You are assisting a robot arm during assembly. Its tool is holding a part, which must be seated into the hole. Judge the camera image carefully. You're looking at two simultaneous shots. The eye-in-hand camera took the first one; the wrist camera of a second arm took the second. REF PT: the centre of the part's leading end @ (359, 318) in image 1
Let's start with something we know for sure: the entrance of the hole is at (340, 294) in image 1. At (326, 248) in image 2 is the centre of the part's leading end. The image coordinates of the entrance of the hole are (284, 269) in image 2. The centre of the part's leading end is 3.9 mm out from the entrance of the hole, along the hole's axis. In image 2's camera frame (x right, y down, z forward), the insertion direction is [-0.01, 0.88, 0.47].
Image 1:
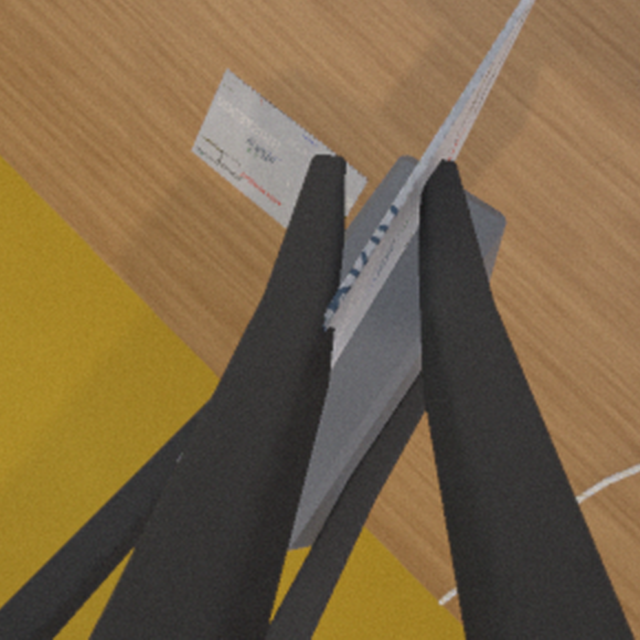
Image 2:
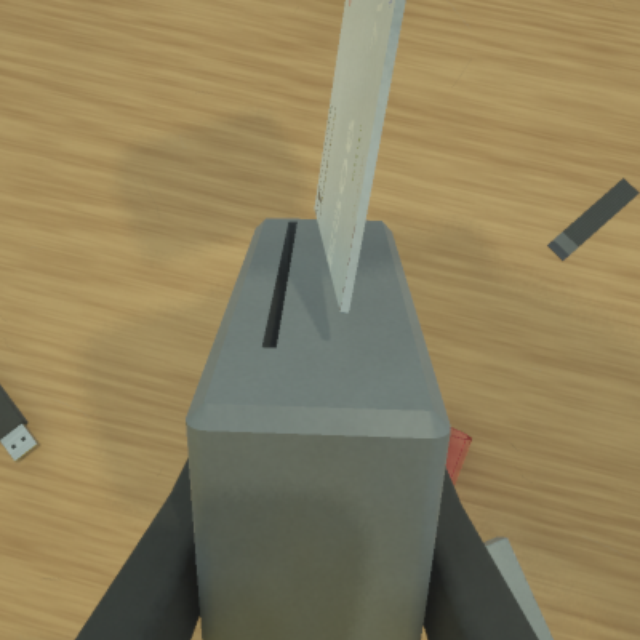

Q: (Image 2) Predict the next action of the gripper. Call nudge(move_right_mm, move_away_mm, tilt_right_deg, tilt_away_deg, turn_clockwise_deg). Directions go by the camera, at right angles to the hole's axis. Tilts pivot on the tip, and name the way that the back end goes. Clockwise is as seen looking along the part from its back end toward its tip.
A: nudge(-6.1, 2.5, -7, -3, 4)
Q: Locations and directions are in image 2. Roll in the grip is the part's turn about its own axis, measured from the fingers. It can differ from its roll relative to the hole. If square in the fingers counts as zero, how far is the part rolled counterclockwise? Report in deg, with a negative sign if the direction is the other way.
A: -29
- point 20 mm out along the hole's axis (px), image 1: (331, 267)
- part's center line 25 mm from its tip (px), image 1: (370, 291)
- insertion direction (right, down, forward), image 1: [0.06, 0.41, 0.91]
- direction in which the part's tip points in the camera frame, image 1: [-0.07, 0.38, 0.92]
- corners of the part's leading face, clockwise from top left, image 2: (314, 211), (319, 212), (347, 310), (338, 309)
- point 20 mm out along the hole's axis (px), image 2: (284, 123)
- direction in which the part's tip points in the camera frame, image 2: [-0.14, 0.89, 0.43]
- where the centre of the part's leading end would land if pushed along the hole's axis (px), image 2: (325, 275)
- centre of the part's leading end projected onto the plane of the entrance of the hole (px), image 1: (360, 323)
